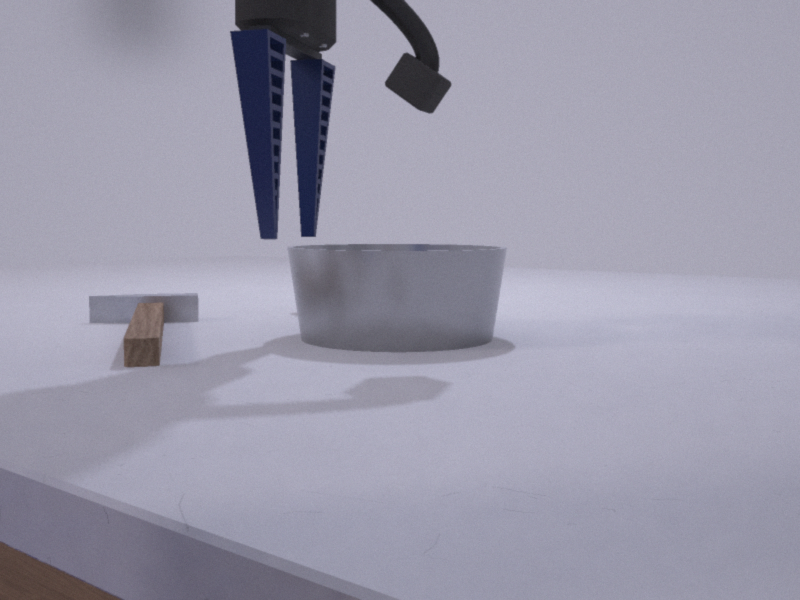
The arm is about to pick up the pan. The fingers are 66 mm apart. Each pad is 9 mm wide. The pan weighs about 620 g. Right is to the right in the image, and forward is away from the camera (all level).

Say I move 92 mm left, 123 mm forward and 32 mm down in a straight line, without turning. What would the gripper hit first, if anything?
Nothing
